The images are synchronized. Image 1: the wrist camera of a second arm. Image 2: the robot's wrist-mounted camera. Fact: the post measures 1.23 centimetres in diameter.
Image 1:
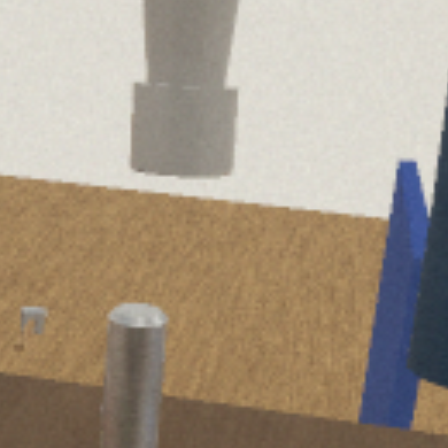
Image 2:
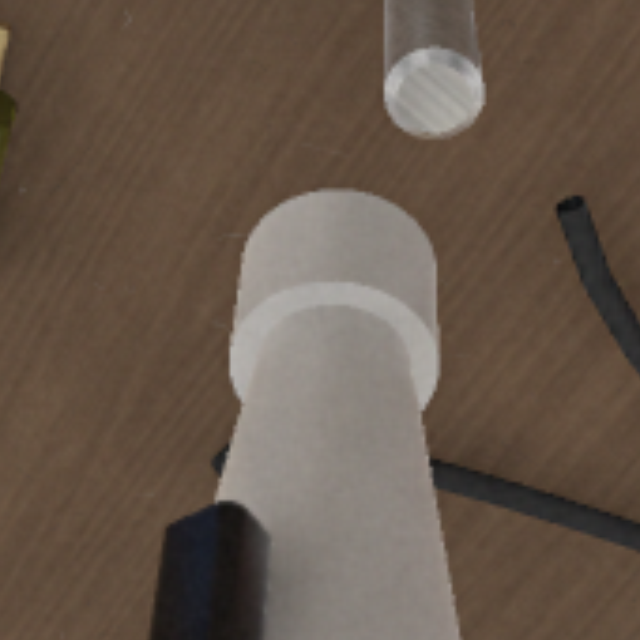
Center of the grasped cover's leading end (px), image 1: x=181, y=170
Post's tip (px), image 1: x=138, y=310
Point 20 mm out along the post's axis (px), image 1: x=145, y=214
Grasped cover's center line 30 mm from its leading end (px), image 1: x=189, y=19
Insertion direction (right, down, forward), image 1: [-0.07, 0.93, 0.35]
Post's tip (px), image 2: x=434, y=99
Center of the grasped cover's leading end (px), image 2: x=339, y=270
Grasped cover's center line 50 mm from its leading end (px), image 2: x=321, y=598
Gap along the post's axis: 27 mm
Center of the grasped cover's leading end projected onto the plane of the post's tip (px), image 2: x=343, y=165
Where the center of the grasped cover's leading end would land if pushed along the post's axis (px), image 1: x=170, y=293
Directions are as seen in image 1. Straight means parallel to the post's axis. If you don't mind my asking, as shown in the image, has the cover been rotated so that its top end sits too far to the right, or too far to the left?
Its top end sits 2° too far to the left.
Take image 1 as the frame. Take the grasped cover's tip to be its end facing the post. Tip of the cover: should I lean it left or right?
Left.
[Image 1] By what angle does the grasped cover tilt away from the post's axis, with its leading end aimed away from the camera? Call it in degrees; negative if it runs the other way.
-5
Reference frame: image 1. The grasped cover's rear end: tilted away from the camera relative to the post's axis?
Yes
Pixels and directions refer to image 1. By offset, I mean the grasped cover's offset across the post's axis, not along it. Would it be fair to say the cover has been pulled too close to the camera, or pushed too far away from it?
pushed
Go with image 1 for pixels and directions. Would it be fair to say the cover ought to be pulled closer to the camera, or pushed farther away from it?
pulled
